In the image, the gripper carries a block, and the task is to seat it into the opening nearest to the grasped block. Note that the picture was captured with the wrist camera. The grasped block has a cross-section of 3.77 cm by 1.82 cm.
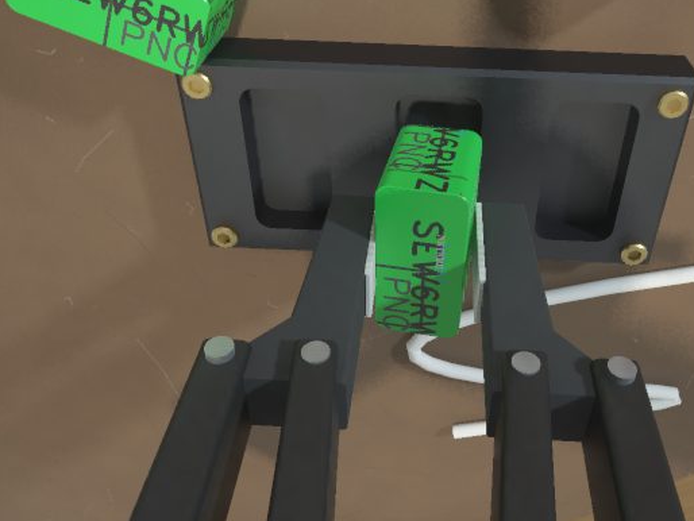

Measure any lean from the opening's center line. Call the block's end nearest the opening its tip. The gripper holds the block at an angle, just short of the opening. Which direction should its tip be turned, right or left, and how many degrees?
Left, 7 degrees
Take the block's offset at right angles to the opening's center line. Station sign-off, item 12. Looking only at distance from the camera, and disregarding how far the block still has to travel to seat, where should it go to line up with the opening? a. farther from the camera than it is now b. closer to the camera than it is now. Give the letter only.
b
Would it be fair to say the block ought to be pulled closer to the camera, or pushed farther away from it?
pulled
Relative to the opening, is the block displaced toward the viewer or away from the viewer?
Away from the viewer
